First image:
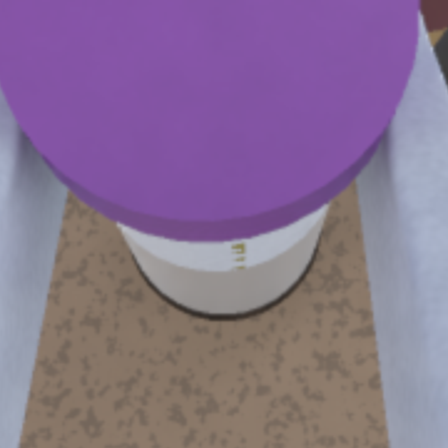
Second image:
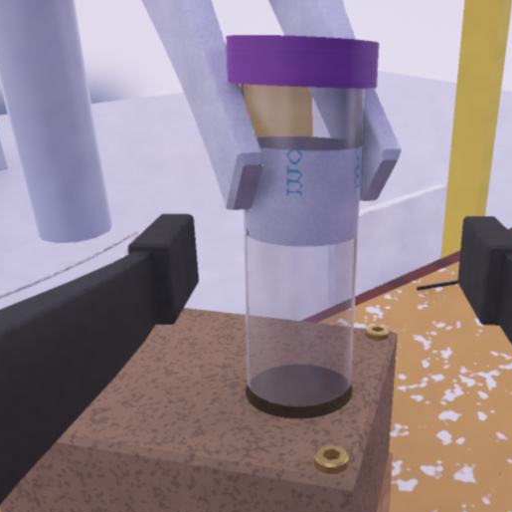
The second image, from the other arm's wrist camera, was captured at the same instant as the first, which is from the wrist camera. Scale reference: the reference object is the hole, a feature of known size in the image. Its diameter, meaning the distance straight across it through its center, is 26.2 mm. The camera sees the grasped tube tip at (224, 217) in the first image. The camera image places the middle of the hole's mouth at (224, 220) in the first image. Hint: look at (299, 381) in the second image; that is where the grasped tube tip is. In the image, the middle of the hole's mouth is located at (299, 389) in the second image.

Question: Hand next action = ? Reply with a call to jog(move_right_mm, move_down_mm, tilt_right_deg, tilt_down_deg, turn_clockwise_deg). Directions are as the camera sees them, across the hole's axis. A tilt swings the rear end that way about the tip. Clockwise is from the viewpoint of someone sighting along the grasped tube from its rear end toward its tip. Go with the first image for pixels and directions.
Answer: jog(0.0, 0.1, 0, 0, 0)
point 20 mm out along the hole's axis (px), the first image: (221, 188)
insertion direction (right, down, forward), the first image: [0.00, 0.36, 0.93]
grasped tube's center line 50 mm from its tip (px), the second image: (301, 175)
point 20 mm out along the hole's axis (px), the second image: (300, 313)
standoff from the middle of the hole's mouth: 2.1 mm
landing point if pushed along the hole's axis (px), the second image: (299, 389)
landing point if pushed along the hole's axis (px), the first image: (224, 220)

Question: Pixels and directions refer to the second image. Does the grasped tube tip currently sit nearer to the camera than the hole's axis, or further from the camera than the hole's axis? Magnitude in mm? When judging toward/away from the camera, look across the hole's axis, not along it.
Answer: nearer, 0.1 mm
